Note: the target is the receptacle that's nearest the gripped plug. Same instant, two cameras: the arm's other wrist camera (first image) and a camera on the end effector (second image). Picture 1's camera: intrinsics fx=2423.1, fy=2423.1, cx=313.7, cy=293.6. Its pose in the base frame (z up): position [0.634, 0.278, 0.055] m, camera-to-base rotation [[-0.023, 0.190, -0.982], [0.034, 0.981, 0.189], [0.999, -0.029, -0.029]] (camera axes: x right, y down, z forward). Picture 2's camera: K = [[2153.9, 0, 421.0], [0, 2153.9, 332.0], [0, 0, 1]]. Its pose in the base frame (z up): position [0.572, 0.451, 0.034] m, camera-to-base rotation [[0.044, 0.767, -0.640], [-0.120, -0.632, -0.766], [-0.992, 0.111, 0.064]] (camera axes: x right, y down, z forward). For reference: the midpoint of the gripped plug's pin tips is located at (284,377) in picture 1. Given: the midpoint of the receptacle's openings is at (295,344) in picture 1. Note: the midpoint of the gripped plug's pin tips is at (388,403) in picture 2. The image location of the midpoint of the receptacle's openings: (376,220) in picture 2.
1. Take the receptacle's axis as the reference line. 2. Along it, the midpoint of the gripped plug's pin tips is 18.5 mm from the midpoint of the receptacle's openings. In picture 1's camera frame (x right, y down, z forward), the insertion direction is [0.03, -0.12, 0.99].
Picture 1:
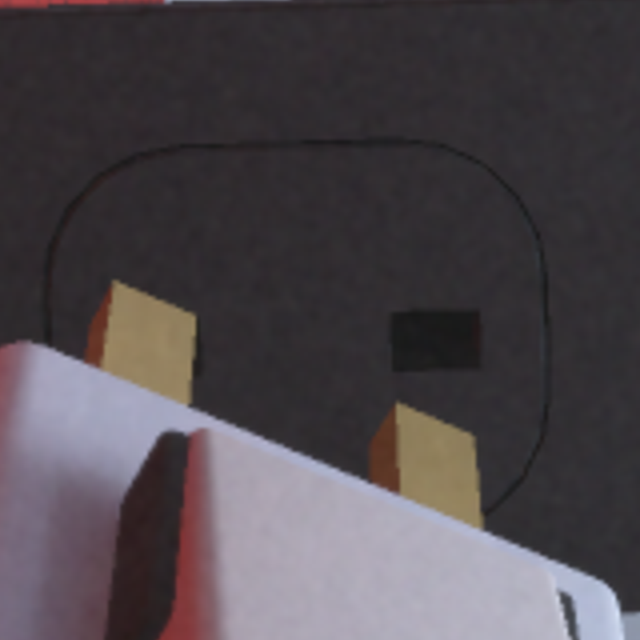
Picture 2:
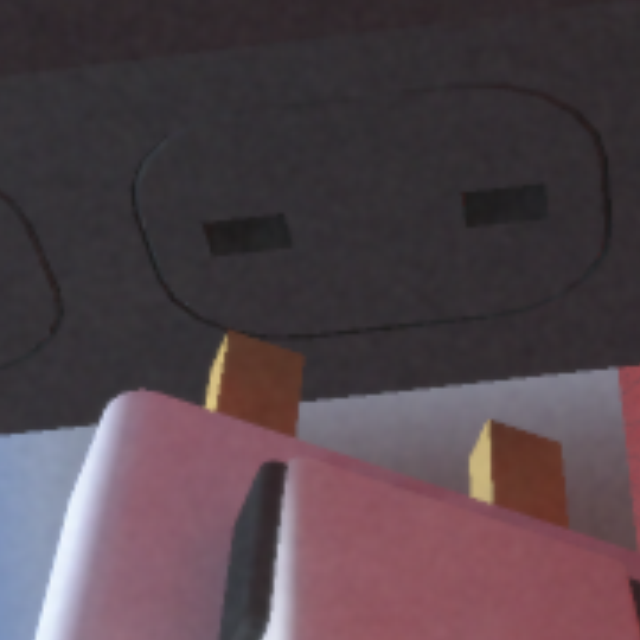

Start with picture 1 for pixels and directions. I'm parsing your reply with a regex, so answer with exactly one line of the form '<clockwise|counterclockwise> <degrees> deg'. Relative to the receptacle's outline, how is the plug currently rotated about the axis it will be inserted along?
clockwise 29 deg

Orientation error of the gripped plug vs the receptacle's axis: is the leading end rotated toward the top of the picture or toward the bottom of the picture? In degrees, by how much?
Up, 24°

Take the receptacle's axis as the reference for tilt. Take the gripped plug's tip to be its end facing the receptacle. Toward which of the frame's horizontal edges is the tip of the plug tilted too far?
Toward the top edge

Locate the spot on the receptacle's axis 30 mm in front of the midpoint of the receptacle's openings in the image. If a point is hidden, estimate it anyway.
(281,406)

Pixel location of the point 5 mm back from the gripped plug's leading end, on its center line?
(283,416)

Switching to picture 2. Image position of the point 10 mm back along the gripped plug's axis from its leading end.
(385,474)

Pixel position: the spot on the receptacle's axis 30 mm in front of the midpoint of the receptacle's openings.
(392,527)

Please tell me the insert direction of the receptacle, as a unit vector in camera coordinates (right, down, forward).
[-0.05, -0.81, 0.58]

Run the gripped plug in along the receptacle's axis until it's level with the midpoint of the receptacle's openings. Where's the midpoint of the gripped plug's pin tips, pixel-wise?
(378,222)

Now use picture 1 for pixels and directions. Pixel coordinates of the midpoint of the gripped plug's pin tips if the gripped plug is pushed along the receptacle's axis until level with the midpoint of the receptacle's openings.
(293,341)

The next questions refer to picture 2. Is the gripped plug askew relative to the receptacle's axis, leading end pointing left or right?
Right

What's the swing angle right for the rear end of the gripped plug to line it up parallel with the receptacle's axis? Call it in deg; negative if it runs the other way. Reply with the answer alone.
3
